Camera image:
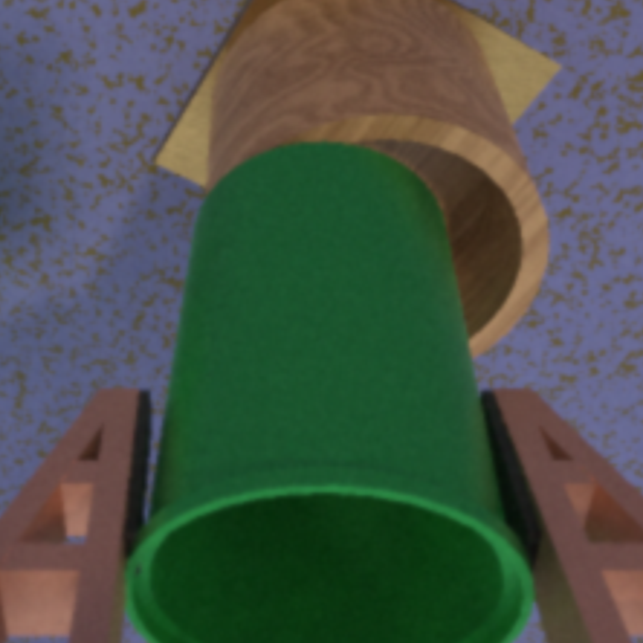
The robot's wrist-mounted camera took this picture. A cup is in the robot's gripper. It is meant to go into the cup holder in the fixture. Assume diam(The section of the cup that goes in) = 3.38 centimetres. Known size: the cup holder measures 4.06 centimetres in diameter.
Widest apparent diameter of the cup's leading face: 252 px
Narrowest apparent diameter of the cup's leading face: 190 px
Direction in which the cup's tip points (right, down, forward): [0.05, -0.70, 0.71]
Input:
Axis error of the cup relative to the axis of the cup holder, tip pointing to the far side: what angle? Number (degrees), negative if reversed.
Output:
-4
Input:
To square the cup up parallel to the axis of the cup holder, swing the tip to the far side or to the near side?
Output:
Far side
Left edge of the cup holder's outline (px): [229, 284]
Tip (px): [318, 244]
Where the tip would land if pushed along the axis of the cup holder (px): [317, 237]
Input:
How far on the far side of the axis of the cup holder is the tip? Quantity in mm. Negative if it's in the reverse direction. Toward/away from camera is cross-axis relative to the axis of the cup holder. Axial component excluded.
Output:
-6
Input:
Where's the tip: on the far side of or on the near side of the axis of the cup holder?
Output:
Near side
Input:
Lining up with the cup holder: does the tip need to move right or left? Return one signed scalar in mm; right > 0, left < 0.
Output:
7
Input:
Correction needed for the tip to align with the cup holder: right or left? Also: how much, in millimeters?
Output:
Right, 7 mm
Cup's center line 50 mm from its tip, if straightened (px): [345, 549]
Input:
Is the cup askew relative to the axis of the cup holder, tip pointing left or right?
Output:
Right
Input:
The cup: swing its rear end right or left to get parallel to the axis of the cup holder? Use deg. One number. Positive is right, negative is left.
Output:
3
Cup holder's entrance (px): [373, 266]
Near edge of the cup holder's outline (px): [360, 141]
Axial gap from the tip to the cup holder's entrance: 2 mm
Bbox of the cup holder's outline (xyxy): [228, 140, 522, 371]
